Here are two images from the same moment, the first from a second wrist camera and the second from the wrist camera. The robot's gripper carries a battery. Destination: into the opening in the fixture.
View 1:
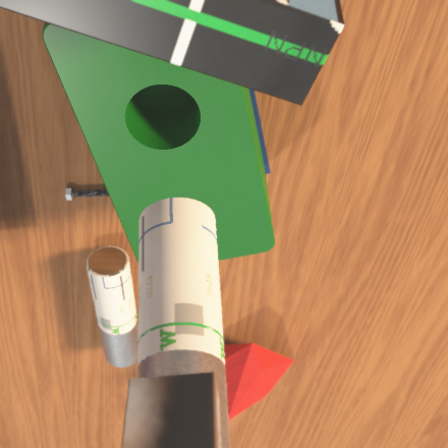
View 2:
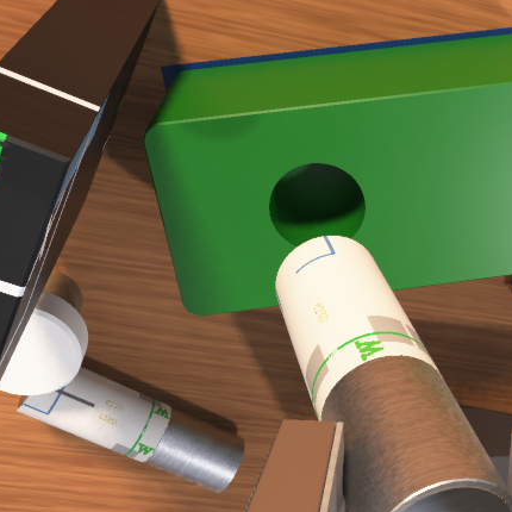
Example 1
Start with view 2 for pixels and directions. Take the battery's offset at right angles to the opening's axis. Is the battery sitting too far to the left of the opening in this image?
No
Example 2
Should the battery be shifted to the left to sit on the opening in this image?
Yes
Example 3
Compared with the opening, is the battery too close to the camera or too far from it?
Too close
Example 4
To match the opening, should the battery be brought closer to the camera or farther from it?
Farther
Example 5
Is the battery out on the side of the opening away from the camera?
No
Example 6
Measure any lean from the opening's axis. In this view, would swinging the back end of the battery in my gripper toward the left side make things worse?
No
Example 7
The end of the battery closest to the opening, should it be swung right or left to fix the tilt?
It should be swung right.
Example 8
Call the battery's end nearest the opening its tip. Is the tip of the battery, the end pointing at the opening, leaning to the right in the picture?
No
